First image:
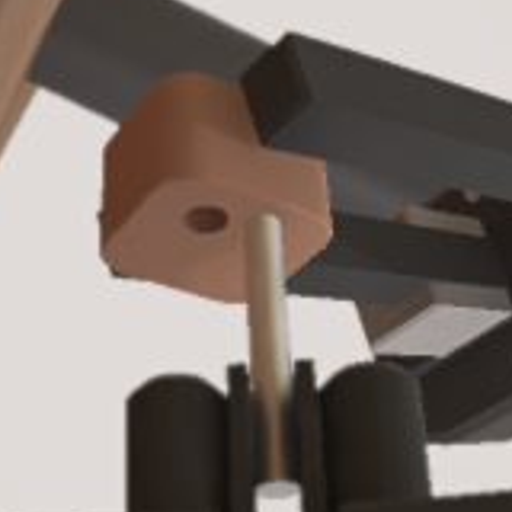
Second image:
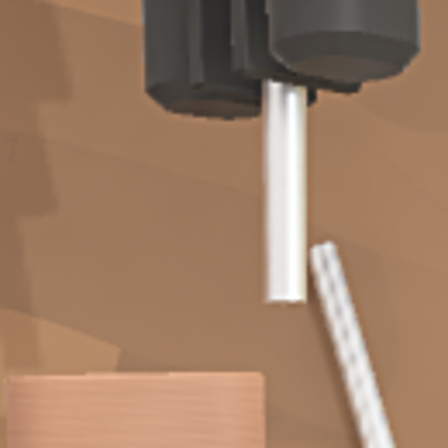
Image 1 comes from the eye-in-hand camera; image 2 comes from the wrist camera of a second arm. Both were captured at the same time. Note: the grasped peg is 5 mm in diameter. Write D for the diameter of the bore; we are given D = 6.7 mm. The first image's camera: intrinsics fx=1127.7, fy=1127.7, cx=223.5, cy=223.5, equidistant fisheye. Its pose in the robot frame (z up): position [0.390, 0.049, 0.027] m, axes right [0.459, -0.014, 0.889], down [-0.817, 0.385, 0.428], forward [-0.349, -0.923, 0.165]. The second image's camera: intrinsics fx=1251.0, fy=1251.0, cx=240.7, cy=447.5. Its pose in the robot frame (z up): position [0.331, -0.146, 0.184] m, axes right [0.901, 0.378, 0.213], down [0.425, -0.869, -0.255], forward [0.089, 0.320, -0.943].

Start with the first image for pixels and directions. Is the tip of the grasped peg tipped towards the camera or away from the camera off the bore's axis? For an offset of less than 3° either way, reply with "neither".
neither
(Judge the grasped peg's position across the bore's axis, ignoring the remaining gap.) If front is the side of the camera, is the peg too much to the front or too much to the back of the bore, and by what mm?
Too much to the front, 10 mm.
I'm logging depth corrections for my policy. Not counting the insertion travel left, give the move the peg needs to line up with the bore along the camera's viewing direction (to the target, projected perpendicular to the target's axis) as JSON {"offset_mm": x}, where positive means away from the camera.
{"offset_mm": 10}
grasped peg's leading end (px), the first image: [261, 225]
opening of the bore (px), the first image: [205, 220]
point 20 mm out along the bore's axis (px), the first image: [209, 345]
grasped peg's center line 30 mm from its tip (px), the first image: [274, 436]
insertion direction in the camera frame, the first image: [-0.03, -0.81, 0.58]
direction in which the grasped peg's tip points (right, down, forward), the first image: [-0.03, -0.80, 0.60]
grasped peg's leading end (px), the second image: [285, 302]
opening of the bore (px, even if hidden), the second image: [179, 377]
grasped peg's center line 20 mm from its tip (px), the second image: [284, 125]
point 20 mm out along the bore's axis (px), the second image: [175, 200]
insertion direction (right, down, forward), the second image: [0.02, 1.00, 0.03]
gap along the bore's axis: 0.8 cm
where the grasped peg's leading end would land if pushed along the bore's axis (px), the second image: [286, 374]
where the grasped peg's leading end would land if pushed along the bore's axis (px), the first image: [258, 175]
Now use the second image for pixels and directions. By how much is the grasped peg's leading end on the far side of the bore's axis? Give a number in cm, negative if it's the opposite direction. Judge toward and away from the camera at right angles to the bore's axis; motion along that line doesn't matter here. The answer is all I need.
0.0
